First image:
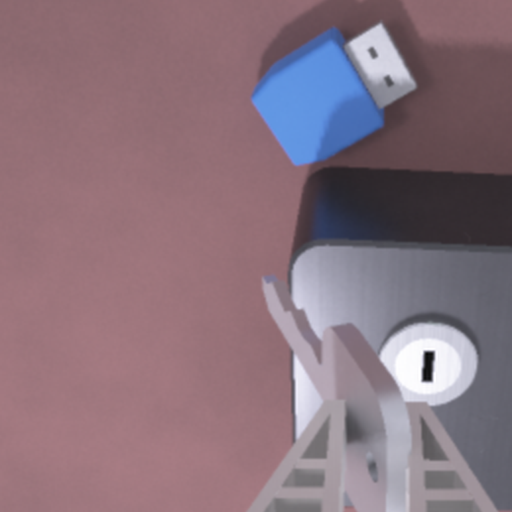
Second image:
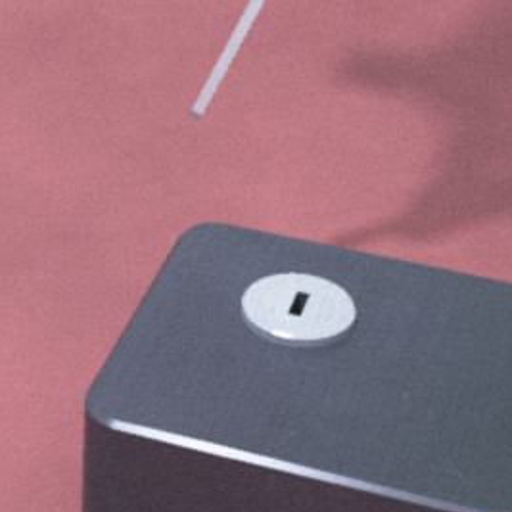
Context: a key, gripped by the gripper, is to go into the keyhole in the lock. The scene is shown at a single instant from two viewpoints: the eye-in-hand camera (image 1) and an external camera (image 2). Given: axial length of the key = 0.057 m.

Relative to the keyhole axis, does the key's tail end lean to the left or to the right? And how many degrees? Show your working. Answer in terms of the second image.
Tip at [195, 116]
20 mm back along its center line: [241, 30]
If it were straight, that would be at [202, 17]
The difference has a component of 40.1 px to the right
At about 5.44 px/mm, that's 40.1 / 5.44 = 7.4 mm
Its tail end leans asin(7.4 / 20) = 22° that way, so its tip points to the left
Final answer: 22° right
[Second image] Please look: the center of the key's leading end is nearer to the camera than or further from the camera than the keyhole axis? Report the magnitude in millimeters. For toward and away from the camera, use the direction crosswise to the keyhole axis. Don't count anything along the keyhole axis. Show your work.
The second image: tip at [195, 116], keyhole at [298, 303]
The first image: tip at [268, 281], keyhole at [428, 366]
Let g be the gap along the axis, d the offset away from the second image's camera, and s the offset to the right in the second image
s ≈ -23.0 mm
In the second image it looks 33.2 mm out along the axis: 0.83 g + 0.56 d + 0.03 s = 33.2
In the first image it looks -16.1 mm out along the axis: 0.56 g - 0.83 d - 0.07 s = -16.1
Solving: g = 18.2 mm, d = 33.6 mm
Final answer: 33.6 mm further
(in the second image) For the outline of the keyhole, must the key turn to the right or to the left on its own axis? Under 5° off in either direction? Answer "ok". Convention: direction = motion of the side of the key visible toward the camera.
ok
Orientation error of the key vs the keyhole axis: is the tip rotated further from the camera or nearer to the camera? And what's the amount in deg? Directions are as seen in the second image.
3° further
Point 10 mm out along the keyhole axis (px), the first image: [429, 395]
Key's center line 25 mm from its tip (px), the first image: [315, 355]
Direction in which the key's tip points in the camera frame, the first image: [-0.39, -0.56, 0.73]
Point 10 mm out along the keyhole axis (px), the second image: [305, 257]
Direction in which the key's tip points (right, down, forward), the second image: [-0.38, 0.63, 0.68]
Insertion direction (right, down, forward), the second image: [-0.02, 0.75, 0.66]
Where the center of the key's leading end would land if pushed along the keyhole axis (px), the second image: [188, 198]
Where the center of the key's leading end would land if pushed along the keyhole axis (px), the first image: [278, 234]
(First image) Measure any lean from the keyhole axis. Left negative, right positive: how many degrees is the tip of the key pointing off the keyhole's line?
-22°
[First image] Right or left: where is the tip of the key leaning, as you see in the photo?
left
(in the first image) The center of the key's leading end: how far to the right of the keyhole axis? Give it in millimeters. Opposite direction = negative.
-30.2
